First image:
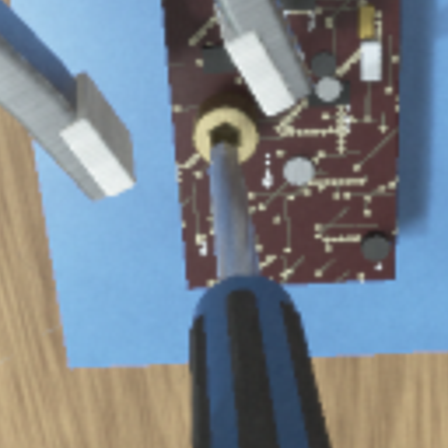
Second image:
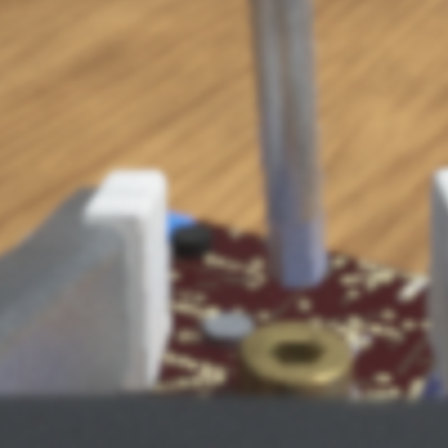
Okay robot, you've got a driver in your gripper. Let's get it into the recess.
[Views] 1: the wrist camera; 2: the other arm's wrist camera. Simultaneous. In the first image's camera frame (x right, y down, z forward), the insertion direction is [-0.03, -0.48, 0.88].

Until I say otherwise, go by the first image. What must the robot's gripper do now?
Tilt the driver's rear end 3.0° left and 6.8° away from the camera, pivoting on its tip. Turn it 2.2° counterclockwise, as seen from its rear end. Move the driver 0.8 mm away from the camera. Then push it straight in.
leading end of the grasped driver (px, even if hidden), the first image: (224, 156)
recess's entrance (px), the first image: (225, 138)
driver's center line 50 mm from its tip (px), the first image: (235, 242)
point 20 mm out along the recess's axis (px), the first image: (224, 175)
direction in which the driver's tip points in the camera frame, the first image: [-0.08, -0.38, 0.92]
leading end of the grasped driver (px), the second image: (298, 275)
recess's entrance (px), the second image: (295, 349)
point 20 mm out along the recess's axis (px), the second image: (302, 218)
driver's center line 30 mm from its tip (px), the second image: (284, 64)
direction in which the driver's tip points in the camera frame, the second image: [0.09, 0.83, 0.55]
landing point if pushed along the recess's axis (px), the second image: (294, 352)
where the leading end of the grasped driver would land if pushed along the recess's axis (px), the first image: (224, 135)
